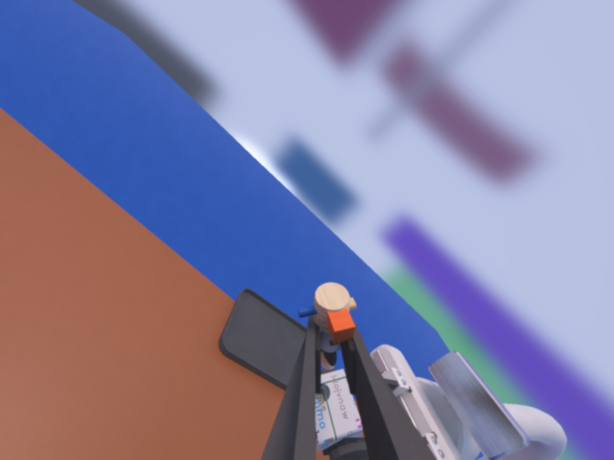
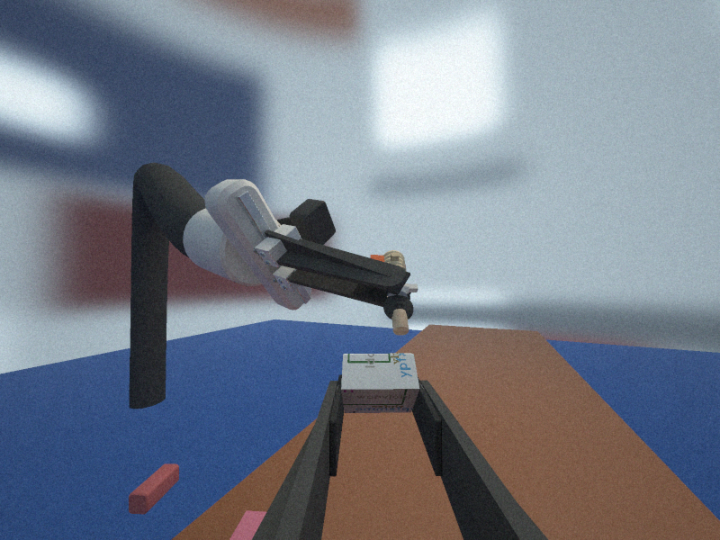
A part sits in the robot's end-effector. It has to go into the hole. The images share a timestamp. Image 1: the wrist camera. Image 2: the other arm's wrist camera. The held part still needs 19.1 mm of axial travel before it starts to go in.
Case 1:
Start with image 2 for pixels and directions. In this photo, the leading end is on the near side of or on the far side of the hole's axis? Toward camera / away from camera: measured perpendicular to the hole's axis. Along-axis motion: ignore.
Near side
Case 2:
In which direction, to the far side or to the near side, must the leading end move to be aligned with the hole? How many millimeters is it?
4 mm to the far side
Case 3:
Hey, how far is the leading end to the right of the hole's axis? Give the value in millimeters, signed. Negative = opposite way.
8
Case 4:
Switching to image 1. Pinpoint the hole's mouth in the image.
(322, 392)
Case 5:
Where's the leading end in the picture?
(328, 362)
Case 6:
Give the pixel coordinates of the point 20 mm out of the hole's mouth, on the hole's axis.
(323, 378)
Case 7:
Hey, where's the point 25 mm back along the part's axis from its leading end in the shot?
(329, 339)
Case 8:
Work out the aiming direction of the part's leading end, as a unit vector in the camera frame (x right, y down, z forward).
[0.03, 0.83, 0.56]
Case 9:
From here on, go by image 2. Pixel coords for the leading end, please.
(401, 331)
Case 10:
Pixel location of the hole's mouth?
(388, 370)
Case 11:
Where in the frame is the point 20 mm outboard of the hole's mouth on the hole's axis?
(385, 335)
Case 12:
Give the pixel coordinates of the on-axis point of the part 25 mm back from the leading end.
(397, 295)
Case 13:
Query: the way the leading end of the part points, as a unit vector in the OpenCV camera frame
[-0.02, 0.67, -0.74]
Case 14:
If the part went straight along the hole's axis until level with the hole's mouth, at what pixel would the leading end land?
(405, 365)
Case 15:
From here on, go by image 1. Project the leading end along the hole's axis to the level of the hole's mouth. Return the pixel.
(327, 376)
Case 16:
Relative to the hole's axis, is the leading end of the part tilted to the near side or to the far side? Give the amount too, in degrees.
1° to the near side
